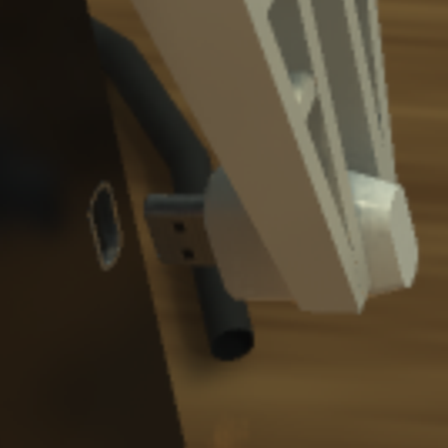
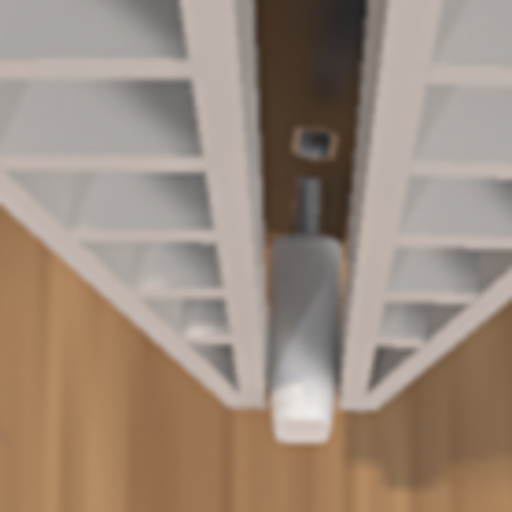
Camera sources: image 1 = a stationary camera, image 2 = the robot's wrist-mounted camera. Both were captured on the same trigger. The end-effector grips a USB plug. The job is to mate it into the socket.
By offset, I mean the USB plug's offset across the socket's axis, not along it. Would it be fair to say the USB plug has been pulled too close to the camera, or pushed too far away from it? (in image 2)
pulled
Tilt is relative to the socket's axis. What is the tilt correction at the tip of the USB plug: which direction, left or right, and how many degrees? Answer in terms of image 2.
Right, 8°
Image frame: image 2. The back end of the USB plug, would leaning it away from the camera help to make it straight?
Yes
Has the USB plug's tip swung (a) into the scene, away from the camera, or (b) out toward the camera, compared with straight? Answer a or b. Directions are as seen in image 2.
a
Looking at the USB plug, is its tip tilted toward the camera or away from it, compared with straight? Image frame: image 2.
away
